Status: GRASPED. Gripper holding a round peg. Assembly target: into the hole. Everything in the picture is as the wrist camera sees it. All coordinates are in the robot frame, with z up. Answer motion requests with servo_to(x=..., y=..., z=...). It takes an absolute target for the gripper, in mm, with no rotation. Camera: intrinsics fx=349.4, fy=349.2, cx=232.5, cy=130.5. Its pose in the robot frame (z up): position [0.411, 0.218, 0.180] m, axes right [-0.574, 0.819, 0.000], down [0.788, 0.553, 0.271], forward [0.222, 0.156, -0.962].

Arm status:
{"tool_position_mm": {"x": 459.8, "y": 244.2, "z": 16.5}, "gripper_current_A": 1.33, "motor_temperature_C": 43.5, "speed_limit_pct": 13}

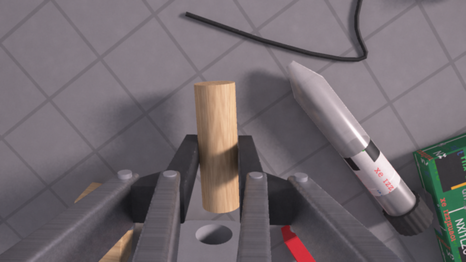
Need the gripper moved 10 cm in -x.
servo_to(x=359.8, y=244.2, z=16.5)
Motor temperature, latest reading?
43.5 C
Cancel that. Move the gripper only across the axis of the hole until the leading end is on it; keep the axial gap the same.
servo_to(x=461.9, y=241.1, z=13.0)
